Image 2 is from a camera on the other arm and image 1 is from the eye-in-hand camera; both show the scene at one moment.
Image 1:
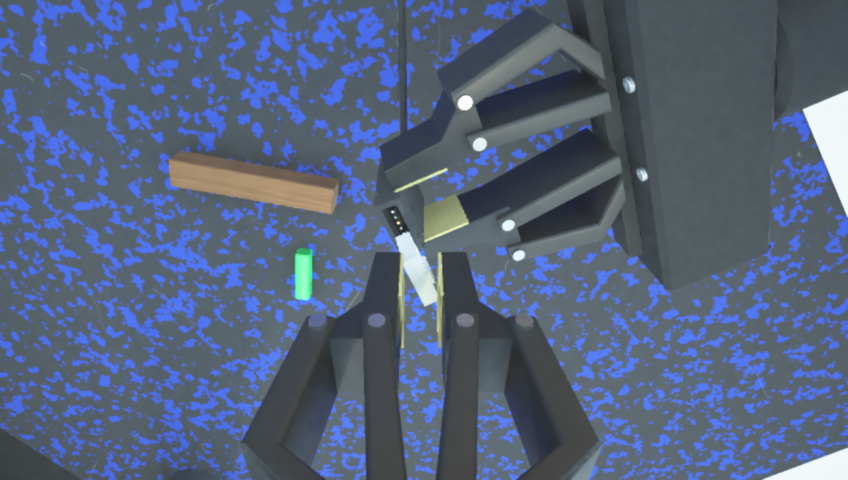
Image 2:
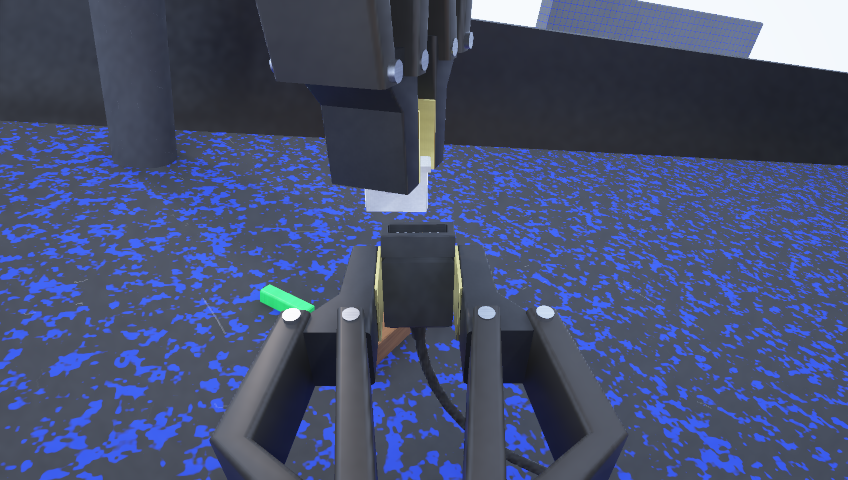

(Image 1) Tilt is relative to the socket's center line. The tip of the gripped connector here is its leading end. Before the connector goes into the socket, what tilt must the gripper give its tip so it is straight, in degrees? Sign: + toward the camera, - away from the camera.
+6°
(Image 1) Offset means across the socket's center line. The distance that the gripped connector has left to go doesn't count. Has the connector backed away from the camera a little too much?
Yes
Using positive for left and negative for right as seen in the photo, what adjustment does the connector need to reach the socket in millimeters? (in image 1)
+4.6 mm
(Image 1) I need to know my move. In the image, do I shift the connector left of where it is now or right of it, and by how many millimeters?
Left of it, 4.6 mm
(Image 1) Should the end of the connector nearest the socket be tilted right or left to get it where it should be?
right
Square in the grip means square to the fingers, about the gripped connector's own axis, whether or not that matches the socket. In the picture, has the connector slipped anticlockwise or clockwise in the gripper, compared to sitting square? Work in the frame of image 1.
anticlockwise
